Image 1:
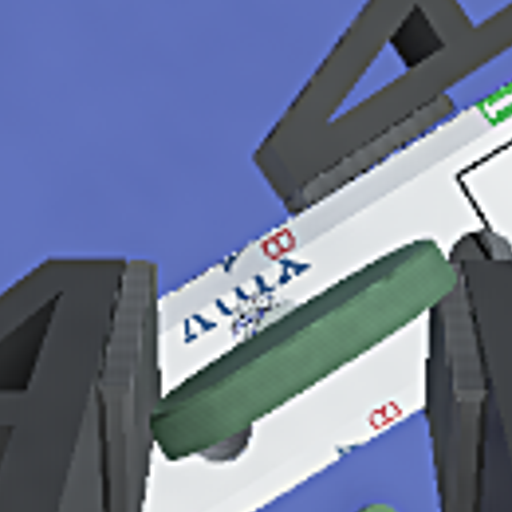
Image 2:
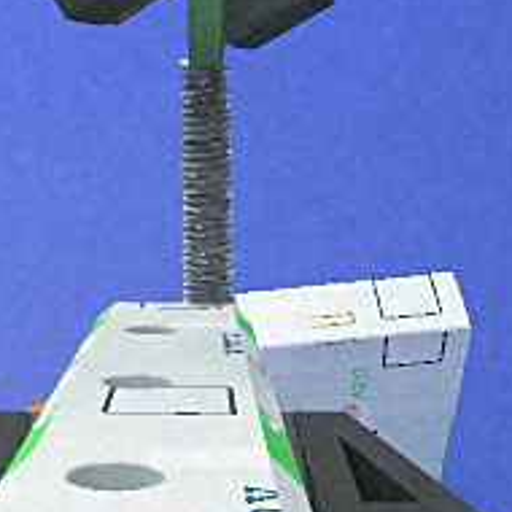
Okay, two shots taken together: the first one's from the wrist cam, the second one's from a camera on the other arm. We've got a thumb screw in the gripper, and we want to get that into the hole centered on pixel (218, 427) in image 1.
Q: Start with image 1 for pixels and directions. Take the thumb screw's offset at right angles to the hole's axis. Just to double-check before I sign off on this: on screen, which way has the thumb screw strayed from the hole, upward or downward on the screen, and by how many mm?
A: Upward, 9.0 mm

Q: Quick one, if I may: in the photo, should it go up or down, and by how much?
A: Down, 9.0 mm

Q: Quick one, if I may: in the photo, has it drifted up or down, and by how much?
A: Up, 9.0 mm

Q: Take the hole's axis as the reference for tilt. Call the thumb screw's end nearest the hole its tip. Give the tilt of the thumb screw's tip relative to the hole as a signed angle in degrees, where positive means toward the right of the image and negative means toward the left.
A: -6°

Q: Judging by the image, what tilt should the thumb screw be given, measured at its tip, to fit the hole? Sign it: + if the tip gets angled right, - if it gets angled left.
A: 6°

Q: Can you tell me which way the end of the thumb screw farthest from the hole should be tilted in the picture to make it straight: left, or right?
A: Left

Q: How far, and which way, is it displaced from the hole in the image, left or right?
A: 3.6 mm right

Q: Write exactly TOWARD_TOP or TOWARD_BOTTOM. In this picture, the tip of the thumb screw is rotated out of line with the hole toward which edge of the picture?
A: TOWARD_BOTTOM

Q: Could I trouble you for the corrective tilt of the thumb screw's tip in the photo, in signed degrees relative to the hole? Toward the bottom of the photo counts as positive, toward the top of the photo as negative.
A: -2°

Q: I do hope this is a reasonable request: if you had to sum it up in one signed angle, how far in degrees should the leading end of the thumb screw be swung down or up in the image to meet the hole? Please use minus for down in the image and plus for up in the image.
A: +2°
